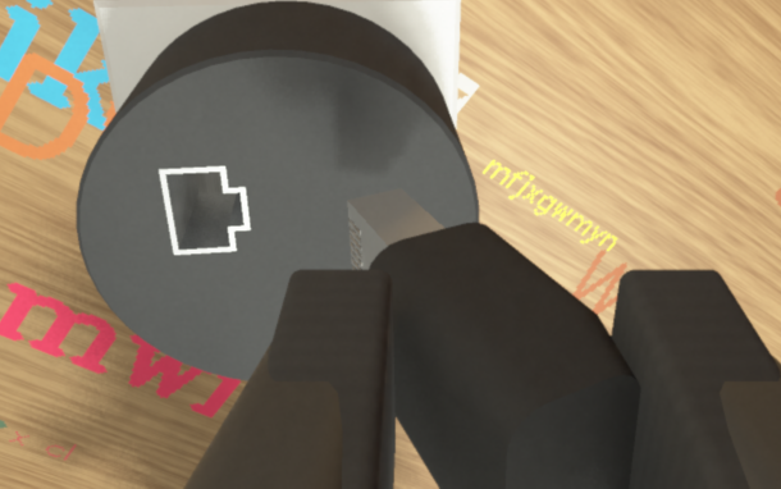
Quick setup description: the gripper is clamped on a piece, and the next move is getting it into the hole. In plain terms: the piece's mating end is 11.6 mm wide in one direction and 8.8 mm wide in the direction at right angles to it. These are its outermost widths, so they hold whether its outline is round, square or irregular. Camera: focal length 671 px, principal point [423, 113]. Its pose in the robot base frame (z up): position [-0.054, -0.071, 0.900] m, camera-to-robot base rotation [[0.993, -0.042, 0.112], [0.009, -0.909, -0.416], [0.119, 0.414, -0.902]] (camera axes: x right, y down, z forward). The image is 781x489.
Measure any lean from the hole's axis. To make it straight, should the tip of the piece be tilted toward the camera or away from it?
The tip should be tilted 10° toward the camera.
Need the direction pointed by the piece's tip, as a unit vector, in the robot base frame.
[-0.32, -0.11, -0.94]
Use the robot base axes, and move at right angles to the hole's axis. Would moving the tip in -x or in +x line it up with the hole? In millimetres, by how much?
23 mm -x
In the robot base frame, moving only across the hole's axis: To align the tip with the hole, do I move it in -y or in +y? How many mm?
3 mm -y
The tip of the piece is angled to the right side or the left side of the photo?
It is angled to the left side.
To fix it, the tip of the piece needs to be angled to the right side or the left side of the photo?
It needs to be angled to the right side.
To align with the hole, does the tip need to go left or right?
left
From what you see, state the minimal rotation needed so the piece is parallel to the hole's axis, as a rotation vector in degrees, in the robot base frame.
[7, -19, 0]
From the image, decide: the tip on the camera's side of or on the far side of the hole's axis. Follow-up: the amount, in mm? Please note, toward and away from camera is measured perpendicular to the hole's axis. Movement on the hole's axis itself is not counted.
7 mm to the camera's side
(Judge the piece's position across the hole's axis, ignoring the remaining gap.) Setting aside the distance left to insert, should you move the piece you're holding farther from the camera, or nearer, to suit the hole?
Farther
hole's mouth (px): [199, 211]
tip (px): [376, 238]
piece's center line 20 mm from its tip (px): [457, 332]
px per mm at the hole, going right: 7.8
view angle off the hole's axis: 34 deg
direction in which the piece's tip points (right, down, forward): [-0.44, -0.27, 0.86]
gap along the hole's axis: 13 mm
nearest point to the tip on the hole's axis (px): [178, 272]
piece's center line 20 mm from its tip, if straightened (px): [388, 366]
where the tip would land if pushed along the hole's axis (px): [370, 182]
